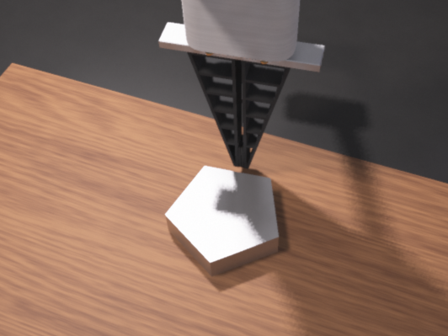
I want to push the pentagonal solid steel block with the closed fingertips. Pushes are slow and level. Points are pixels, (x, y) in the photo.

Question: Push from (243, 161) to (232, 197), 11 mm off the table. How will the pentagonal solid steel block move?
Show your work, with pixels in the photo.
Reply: In the photo, it goes mostly down.
The center of mass is at (226, 217).
The push's line passes through the center of mass.
Pushing down, through the center of mass, slides it with almost no turn.
Answer: It slides along with almost no turn.
